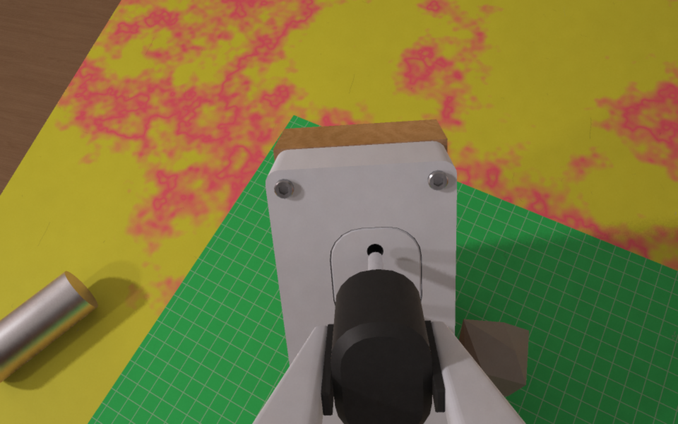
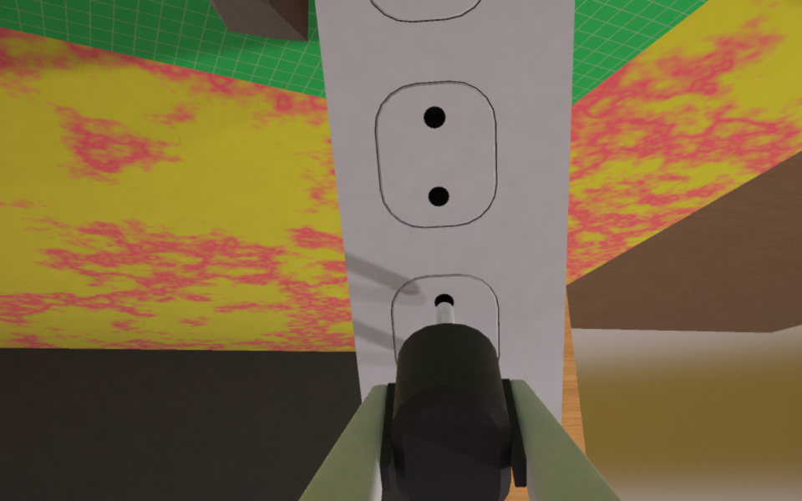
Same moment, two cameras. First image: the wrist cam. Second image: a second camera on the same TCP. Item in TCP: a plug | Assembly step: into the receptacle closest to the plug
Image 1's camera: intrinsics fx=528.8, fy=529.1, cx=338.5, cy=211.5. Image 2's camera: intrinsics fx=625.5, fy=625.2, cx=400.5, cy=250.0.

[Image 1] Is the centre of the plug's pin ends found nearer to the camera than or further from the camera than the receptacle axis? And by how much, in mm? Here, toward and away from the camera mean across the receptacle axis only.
Further, 0.2 mm
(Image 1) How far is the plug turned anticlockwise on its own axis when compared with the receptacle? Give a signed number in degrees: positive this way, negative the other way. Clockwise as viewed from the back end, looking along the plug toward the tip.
0
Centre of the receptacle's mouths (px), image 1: [376, 278]
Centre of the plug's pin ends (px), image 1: [376, 285]
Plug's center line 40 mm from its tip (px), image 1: [381, 373]
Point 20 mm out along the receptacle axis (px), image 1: [378, 315]
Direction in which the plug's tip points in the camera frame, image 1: [0.04, -0.39, 0.92]
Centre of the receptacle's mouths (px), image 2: [445, 334]
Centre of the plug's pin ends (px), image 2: [446, 341]
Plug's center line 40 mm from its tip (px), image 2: [451, 446]
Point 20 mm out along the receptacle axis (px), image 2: [448, 378]
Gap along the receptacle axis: 3.9 mm
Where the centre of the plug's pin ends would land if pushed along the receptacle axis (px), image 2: [445, 333]
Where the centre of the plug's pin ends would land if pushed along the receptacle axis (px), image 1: [376, 279]
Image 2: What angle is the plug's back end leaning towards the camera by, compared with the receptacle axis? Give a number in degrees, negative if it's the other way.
0
